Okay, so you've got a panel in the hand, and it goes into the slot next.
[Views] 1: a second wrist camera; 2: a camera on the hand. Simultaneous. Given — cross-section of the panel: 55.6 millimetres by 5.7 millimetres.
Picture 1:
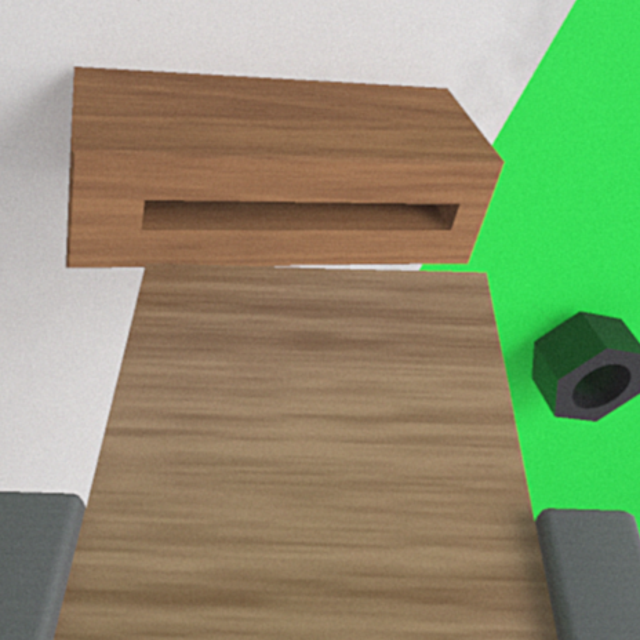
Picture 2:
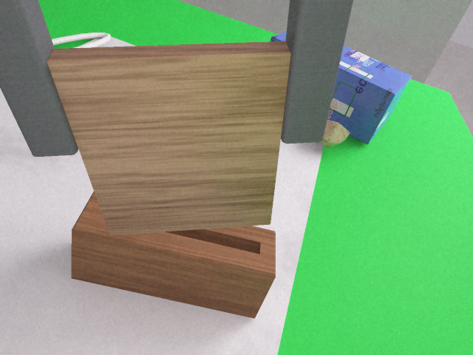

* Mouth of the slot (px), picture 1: (308, 216)
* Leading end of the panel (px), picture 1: (315, 278)
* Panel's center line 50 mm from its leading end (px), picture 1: (307, 612)
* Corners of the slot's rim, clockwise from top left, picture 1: (144, 199), (460, 203), (451, 230), (141, 230)
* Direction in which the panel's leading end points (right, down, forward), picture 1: [0.03, -0.62, 0.79]
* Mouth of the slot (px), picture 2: (189, 231)
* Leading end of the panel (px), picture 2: (191, 223)
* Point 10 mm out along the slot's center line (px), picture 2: (194, 212)
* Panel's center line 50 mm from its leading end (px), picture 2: (178, 107)
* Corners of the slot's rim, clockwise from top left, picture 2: (118, 208), (260, 242), (260, 254), (113, 219)
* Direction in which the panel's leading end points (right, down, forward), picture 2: [-0.01, 0.69, 0.72]
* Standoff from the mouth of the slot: 9.6 mm
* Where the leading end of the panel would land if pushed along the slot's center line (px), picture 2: (186, 241)
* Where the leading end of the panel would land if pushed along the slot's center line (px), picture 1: (302, 241)
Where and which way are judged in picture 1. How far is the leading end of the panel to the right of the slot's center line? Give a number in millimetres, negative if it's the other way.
-2.4
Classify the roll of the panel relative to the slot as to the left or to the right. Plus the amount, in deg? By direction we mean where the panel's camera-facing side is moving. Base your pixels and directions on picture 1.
Left, 10.8°
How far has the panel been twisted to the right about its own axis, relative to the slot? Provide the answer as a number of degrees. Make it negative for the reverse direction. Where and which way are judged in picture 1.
-10.8
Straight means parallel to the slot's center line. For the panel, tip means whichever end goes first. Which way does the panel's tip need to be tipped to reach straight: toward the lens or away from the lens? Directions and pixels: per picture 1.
Away from the lens, by 2.7°.
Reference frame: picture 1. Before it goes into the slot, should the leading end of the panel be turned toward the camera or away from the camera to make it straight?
away
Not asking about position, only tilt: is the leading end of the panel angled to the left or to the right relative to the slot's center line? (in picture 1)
Right
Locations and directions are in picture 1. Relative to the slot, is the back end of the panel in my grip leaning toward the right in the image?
No
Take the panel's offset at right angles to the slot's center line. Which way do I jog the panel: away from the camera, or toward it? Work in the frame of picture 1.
toward
